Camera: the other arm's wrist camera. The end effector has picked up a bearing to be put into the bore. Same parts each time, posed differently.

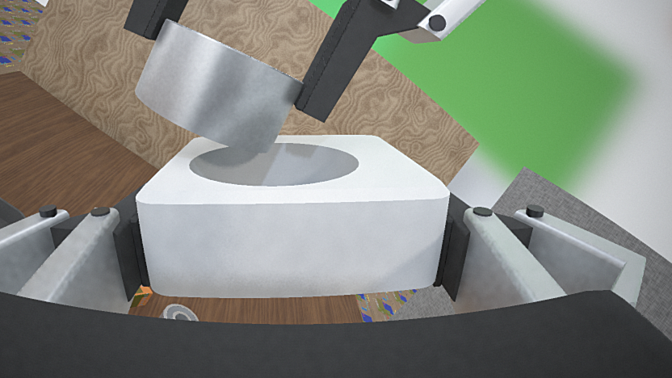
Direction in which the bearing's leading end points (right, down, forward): [-0.45, 0.86, 0.23]

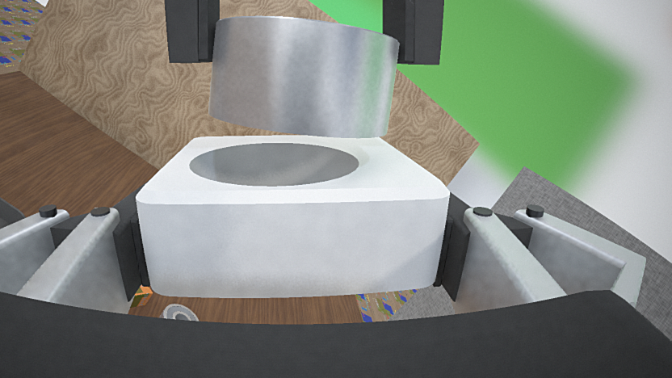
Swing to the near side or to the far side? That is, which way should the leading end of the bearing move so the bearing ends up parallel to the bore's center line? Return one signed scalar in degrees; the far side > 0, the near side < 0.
0
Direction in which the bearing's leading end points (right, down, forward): [-0.11, 0.96, 0.27]

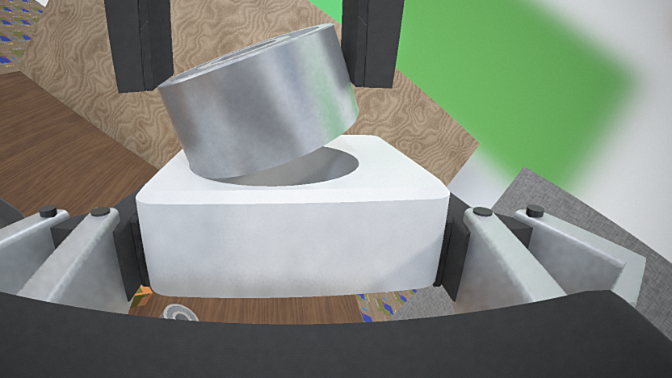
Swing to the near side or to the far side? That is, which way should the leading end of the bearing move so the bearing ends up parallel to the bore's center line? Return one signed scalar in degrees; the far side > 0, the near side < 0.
-7
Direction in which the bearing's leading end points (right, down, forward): [0.31, 0.87, 0.38]

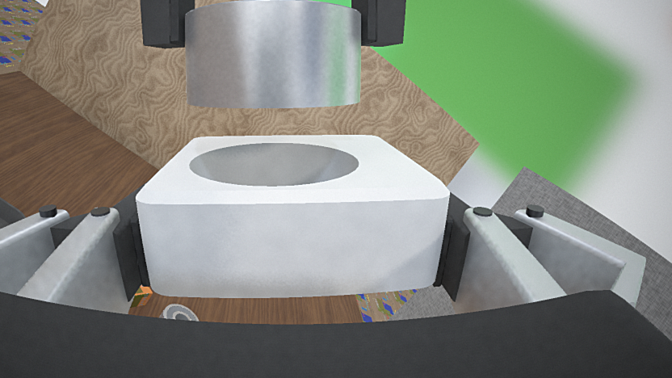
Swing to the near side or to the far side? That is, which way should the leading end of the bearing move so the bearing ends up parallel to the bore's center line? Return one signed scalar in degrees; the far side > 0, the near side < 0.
0
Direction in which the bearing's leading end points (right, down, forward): [0.00, 0.96, 0.27]

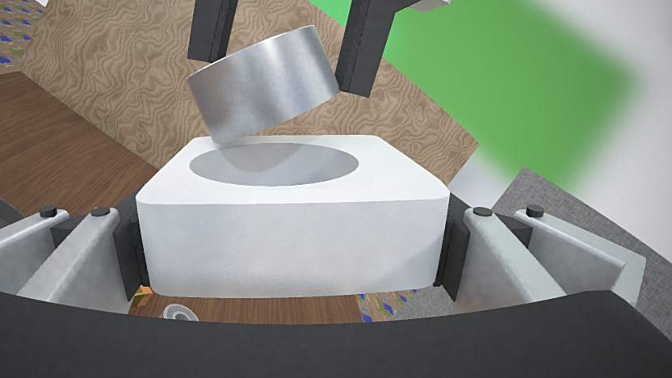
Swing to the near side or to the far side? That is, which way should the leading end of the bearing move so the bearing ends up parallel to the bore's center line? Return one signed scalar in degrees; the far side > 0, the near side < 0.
-1
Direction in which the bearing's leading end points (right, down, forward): [0.38, 0.88, 0.28]

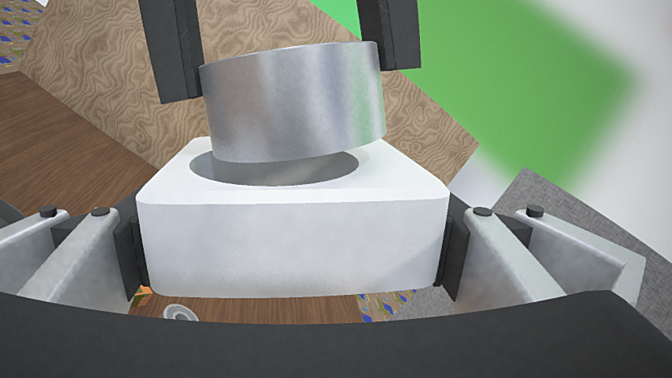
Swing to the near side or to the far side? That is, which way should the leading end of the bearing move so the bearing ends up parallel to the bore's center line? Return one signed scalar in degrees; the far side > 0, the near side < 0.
1
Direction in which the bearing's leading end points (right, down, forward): [0.14, 0.96, 0.25]
